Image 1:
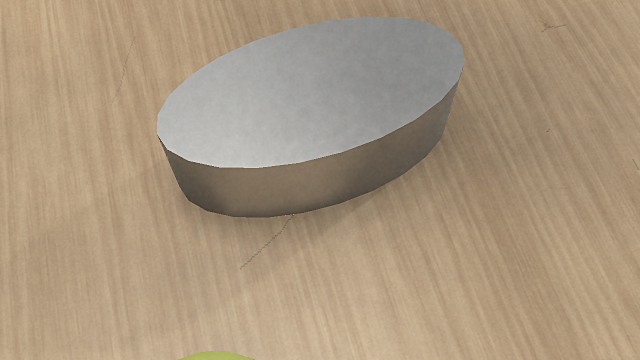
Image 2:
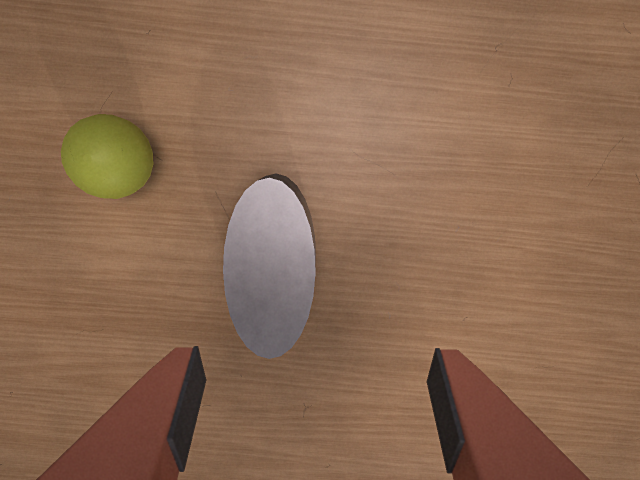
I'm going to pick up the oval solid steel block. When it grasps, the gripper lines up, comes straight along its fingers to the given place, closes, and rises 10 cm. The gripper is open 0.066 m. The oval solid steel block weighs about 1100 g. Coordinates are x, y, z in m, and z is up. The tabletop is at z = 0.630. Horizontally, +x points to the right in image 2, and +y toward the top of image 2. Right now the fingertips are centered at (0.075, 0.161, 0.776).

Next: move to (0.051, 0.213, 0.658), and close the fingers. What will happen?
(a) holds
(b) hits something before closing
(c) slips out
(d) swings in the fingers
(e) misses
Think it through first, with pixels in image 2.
Open fingertips: (209, 165) and (334, 166)
Their height above the table: 0.028 m
Way in: clear.
The fingers overlap it by 0.013 m from their tips.
They meet a corner or a slope.
That's too steep for friction to hold.
Answer: c
